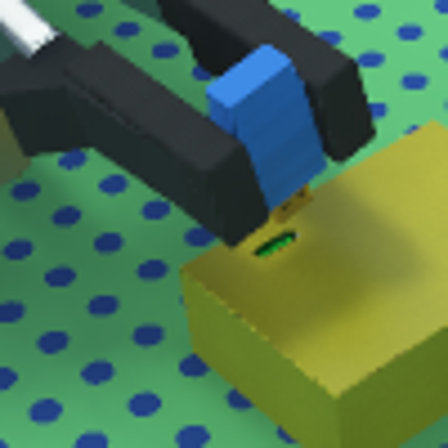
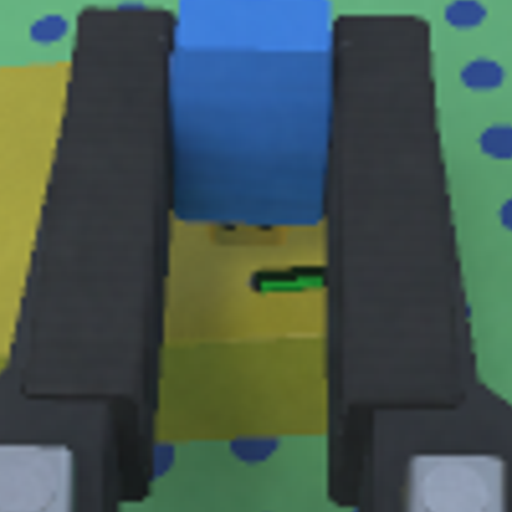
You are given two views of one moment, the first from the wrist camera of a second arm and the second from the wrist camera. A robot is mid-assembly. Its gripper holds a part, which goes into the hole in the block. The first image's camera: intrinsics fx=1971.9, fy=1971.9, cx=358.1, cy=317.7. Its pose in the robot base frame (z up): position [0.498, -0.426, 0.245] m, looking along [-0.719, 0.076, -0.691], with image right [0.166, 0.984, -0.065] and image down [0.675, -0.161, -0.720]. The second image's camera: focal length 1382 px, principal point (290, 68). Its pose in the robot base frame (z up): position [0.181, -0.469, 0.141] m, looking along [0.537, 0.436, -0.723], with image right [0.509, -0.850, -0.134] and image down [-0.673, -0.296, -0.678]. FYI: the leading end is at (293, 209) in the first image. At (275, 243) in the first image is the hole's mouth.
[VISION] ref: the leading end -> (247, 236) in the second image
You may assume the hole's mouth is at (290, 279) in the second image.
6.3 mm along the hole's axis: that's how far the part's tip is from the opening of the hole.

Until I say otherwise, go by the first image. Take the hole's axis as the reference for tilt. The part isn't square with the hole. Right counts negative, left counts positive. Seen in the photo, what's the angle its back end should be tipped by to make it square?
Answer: -8°
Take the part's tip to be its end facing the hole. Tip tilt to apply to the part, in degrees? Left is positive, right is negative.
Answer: +8°
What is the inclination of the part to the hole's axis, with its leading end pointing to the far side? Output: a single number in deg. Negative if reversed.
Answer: 5
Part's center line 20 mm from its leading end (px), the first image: (265, 127)
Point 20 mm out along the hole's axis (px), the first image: (264, 153)
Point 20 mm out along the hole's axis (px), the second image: (262, 160)
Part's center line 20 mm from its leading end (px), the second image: (251, 109)
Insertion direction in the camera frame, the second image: [0.13, 0.68, 0.72]
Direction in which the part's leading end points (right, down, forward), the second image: [-0.04, 0.68, 0.73]
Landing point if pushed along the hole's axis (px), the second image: (256, 271)
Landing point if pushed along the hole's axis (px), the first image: (296, 237)
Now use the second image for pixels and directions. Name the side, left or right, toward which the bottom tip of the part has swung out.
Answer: left
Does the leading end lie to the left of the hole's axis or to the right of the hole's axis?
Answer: Left
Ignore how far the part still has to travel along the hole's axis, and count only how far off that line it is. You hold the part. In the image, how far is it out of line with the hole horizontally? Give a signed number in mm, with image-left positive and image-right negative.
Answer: +3.2 mm
